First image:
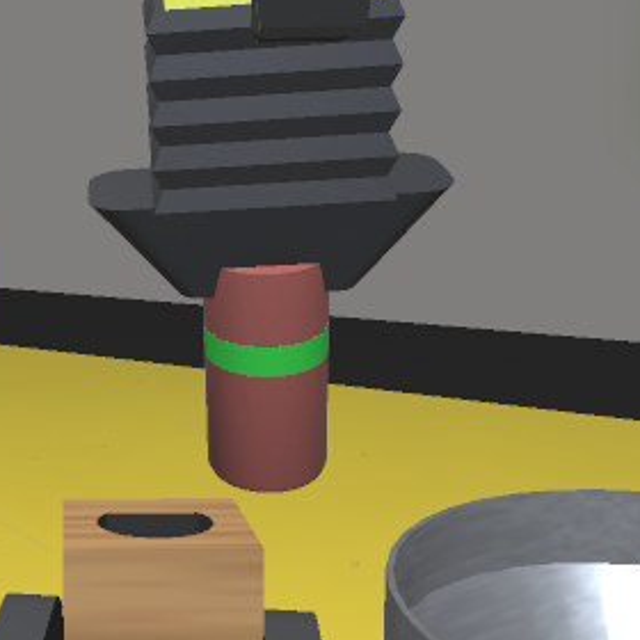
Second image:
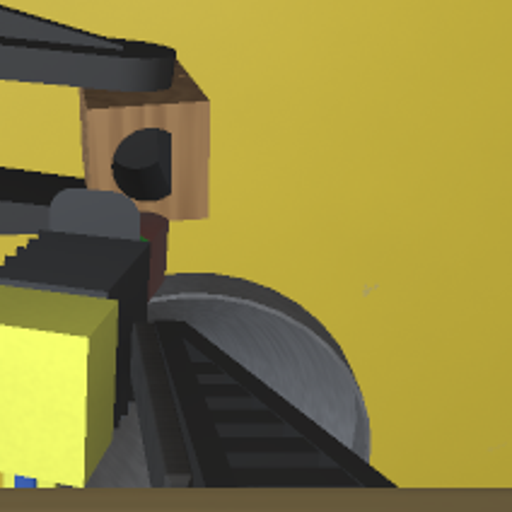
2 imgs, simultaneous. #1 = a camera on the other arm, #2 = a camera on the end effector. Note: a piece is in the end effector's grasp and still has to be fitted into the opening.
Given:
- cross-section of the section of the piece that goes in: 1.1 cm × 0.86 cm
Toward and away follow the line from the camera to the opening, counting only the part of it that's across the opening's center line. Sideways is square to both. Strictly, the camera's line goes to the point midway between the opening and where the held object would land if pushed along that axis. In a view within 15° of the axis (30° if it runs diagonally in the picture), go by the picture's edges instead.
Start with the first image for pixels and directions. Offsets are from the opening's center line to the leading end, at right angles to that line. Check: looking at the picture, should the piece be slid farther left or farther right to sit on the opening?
Farther left
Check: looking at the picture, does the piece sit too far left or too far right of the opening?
Too far right
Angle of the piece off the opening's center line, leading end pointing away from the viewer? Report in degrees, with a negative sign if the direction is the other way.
20
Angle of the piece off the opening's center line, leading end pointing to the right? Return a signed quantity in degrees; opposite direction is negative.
2
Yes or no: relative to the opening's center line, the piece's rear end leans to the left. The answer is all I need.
yes
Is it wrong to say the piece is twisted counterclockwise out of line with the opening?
Yes
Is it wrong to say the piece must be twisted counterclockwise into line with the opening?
No
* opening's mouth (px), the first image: [154, 521]
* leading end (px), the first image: [266, 461]
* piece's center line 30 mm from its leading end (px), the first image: [264, 154]
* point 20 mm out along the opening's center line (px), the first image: [154, 313]
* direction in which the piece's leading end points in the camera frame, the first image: [0.08, 0.91, 0.40]
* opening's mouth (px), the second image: [149, 165]
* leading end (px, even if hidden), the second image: [147, 246]
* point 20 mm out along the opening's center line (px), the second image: [165, 207]
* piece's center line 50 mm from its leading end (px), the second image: [25, 386]
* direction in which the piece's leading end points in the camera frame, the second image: [0.35, -0.37, 0.86]
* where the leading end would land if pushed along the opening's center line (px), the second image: [143, 233]
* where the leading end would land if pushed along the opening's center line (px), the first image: [266, 523]
